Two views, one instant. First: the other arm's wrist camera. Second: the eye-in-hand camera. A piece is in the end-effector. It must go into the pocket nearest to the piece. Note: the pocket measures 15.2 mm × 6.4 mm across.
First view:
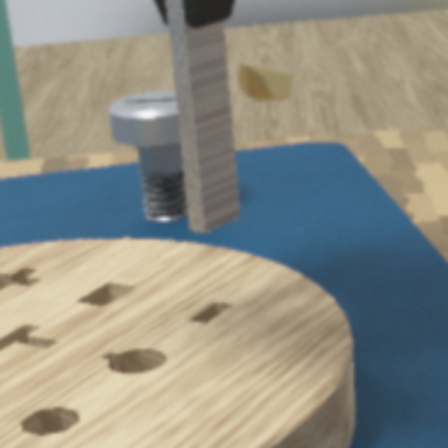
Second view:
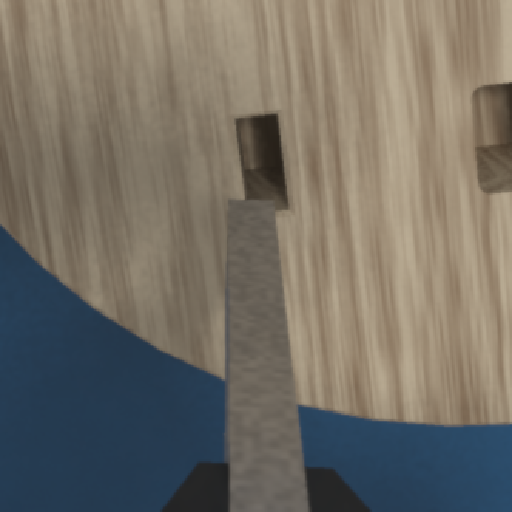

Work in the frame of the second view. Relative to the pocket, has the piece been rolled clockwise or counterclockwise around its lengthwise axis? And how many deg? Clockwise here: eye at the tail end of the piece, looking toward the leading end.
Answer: Clockwise, 9 deg
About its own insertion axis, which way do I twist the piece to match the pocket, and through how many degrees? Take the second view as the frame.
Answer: Counterclockwise, through 9 degrees.
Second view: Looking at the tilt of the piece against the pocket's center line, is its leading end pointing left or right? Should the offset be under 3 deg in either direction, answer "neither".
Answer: neither
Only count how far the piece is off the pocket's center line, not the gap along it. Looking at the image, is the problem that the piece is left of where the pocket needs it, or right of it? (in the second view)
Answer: It's left of it.
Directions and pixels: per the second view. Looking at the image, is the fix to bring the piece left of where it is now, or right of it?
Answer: The fix is to bring it right.
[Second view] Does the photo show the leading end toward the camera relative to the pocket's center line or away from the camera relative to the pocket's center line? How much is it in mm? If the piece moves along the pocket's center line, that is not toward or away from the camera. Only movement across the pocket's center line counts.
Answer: Away, 2.5 mm
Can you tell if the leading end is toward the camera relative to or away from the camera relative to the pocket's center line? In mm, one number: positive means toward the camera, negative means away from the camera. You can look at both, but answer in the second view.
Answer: -2.5
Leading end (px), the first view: [215, 224]
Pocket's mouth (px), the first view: [210, 310]
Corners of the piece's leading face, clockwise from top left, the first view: [189, 230], [224, 214], [240, 217], [205, 233]
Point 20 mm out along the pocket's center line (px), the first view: [203, 243]
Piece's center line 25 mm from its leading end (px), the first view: [206, 133]
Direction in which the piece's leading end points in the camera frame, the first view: [0.09, 0.90, 0.42]
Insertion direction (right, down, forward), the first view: [0.09, 0.90, 0.42]
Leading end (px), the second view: [248, 252]
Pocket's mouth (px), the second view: [262, 166]
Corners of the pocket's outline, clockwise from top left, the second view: [234, 119], [277, 114], [289, 211], [247, 216]
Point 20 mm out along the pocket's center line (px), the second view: [267, 217]
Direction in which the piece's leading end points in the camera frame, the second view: [0.06, -0.23, 0.97]
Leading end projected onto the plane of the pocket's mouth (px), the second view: [245, 183]
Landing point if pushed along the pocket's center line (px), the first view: [223, 308]
